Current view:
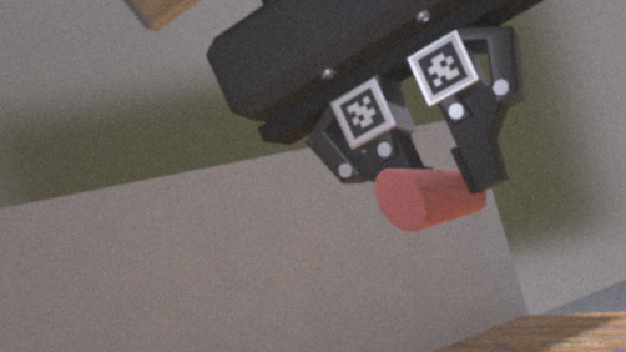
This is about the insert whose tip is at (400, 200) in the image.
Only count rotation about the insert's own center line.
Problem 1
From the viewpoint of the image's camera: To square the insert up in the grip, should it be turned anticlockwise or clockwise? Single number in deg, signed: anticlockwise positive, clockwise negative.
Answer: -9
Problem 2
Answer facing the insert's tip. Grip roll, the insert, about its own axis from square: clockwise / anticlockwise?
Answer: Anticlockwise
